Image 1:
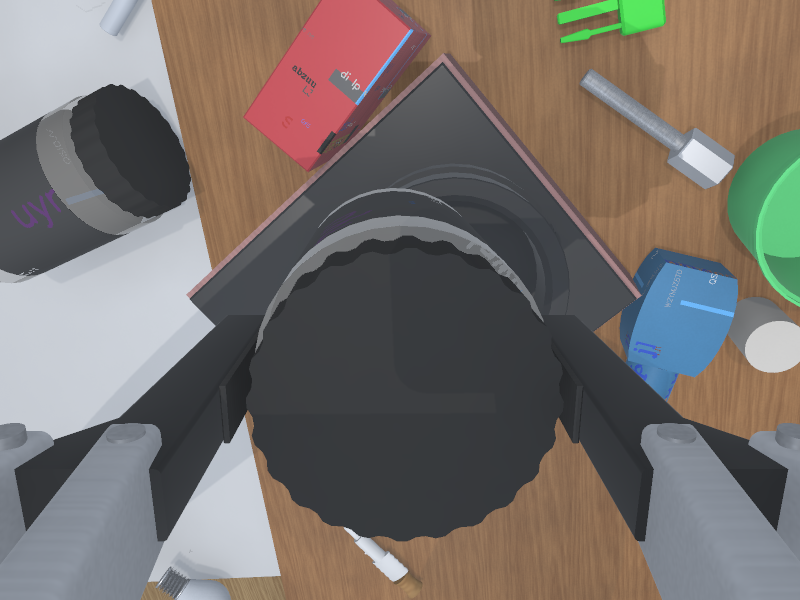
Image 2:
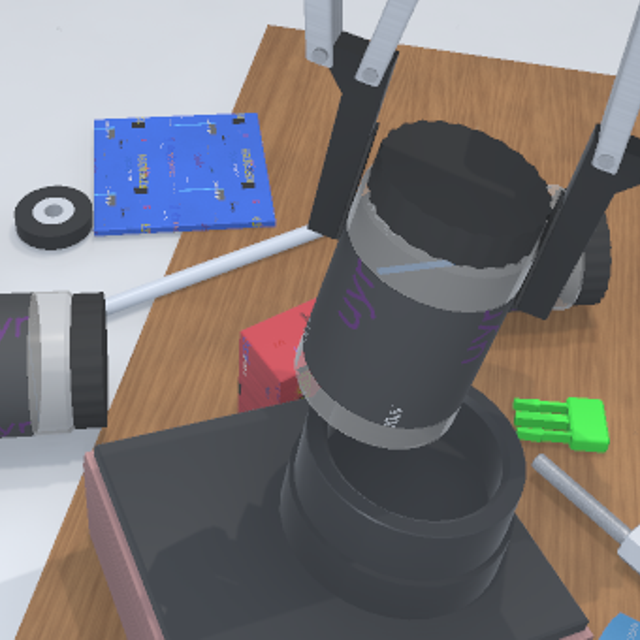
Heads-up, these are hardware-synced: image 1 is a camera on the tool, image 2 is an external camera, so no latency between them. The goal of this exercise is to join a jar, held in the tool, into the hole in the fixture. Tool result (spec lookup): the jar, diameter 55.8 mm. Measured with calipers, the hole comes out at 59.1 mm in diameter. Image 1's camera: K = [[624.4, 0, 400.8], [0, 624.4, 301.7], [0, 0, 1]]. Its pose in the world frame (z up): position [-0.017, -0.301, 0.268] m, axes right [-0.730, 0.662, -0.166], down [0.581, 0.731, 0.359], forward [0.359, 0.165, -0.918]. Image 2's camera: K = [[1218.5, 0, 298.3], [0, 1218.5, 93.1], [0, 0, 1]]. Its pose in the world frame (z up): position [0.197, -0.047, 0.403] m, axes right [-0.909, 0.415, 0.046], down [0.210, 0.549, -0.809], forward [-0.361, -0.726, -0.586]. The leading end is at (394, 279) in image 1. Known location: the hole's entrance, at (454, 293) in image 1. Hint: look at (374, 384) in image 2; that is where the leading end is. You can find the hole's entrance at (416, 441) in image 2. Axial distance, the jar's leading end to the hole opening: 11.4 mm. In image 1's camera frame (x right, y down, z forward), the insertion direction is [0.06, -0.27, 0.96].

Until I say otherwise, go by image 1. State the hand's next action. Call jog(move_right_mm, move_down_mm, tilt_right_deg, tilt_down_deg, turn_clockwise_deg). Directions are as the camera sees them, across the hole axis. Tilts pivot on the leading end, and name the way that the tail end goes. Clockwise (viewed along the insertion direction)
jog(18.6, 6.9, -5, 0, 0)
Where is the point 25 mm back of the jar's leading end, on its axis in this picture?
(396, 301)
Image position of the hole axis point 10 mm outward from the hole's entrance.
(455, 301)
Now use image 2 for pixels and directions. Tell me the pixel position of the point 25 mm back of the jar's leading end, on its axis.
(397, 331)
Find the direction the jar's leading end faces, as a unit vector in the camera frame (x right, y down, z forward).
[-0.26, 0.80, 0.53]
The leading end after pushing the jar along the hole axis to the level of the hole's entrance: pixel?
(367, 408)
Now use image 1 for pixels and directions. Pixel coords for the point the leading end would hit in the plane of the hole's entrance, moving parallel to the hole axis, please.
(397, 271)
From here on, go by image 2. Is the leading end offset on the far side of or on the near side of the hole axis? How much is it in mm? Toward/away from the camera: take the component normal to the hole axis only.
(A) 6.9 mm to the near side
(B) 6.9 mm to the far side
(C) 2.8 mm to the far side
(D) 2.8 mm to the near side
B
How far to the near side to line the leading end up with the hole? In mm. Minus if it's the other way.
6.9
